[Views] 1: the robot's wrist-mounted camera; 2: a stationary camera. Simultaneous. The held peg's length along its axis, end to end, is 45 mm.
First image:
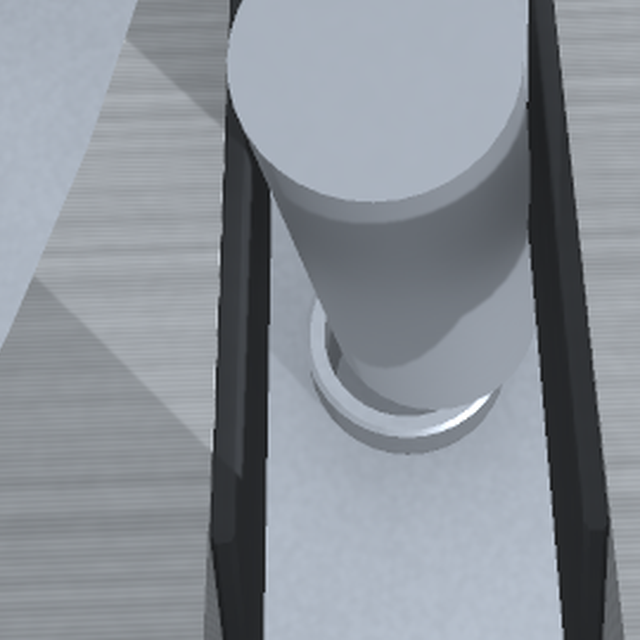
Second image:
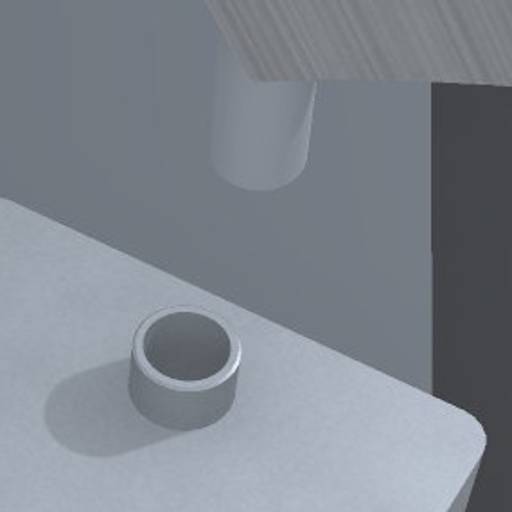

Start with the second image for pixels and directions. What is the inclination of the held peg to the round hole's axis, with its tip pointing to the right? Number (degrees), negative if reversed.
+2

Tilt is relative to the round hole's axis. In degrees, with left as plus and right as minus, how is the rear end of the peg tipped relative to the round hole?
+2°

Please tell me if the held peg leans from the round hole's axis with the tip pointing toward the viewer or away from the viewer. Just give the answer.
Away

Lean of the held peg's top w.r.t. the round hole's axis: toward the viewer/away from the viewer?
Toward
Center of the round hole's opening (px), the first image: (407, 333)
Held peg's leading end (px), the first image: (434, 307)
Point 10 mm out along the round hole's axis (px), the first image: (405, 306)
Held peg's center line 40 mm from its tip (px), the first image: (383, 95)
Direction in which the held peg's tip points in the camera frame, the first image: [0.06, 0.33, 0.94]
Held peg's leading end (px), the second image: (258, 153)
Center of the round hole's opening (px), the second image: (186, 346)
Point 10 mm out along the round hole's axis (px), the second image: (192, 298)
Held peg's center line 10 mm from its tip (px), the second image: (263, 97)
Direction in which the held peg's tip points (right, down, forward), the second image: [0.09, 0.55, 0.83]
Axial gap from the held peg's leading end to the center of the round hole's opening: 38 mm
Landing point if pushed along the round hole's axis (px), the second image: (229, 347)
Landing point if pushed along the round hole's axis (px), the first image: (433, 409)

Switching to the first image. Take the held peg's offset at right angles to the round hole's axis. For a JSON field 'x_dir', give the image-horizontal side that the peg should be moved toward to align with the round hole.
left

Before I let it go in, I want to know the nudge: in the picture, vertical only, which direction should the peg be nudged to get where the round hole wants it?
Up

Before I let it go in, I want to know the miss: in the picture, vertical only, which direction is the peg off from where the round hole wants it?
Down
